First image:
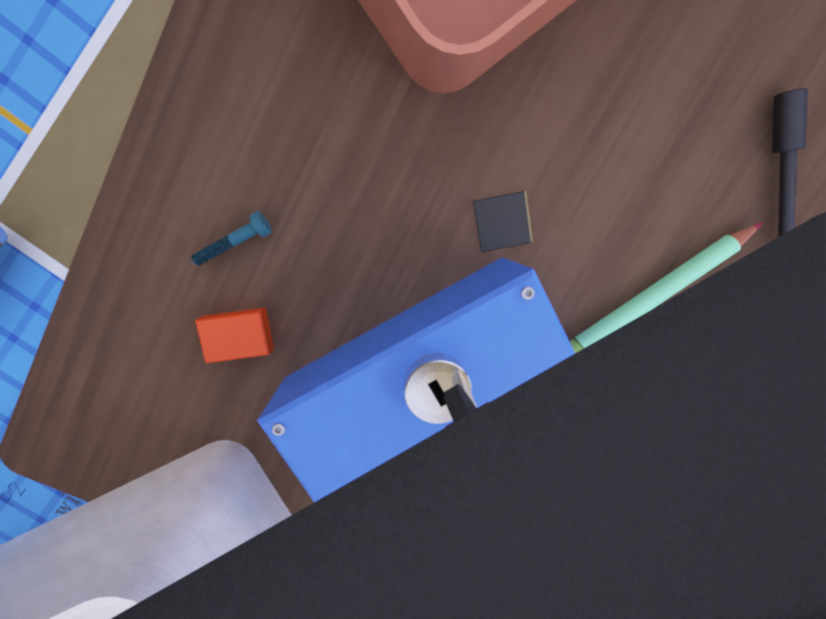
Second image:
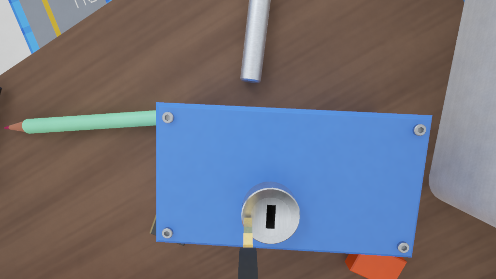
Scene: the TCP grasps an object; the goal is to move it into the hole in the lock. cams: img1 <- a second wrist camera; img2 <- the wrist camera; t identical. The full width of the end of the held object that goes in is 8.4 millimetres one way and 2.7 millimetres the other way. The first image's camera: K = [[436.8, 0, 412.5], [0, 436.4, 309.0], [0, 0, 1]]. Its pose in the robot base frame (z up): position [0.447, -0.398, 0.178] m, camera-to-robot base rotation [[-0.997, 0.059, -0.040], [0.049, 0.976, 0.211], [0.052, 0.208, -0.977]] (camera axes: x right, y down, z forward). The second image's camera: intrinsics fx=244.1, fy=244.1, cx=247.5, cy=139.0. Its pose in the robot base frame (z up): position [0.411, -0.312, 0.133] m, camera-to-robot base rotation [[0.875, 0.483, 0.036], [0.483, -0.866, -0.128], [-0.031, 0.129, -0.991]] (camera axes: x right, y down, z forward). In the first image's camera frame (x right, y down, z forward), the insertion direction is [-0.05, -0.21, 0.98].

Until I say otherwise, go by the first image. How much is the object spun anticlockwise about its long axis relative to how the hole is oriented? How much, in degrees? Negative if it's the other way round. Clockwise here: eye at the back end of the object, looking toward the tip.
3
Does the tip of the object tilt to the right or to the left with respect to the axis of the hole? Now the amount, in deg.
right, 2°
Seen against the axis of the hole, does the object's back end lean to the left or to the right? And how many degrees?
left, 2°
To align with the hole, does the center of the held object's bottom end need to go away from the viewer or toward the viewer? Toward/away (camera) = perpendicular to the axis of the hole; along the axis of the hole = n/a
away
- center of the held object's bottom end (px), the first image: (459, 378)
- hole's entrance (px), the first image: (438, 393)
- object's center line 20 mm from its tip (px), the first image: (468, 404)
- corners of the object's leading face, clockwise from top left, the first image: (454, 377), (461, 373), (465, 379), (458, 384)
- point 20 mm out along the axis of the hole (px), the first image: (446, 422)
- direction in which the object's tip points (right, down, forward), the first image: [0.00, -0.18, 0.98]
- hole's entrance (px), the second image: (270, 216)
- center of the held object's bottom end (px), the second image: (247, 221)
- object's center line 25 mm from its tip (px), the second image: (247, 270)
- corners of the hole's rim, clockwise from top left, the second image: (267, 204), (276, 205), (274, 228), (265, 228)
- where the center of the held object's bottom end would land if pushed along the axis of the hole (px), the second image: (248, 219)
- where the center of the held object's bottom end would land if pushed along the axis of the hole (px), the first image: (459, 377)
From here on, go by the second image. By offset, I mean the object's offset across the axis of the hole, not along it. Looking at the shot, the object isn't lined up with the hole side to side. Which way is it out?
Left
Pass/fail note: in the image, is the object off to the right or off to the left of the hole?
Off to the left
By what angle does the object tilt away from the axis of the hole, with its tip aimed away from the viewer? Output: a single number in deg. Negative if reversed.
-3
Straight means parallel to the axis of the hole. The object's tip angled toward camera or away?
toward
